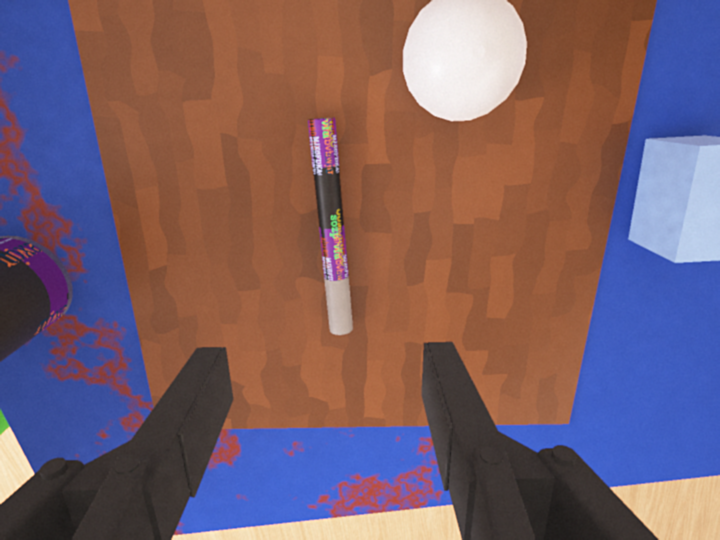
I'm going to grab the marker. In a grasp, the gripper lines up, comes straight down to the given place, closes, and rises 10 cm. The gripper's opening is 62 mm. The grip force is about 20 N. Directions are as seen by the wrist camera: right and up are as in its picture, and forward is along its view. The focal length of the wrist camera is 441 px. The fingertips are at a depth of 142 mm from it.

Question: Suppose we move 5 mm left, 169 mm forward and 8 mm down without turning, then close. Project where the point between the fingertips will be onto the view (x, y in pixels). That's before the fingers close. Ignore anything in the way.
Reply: (337, 327)

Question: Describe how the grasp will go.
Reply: It's held firmly, and lifts cleanly.
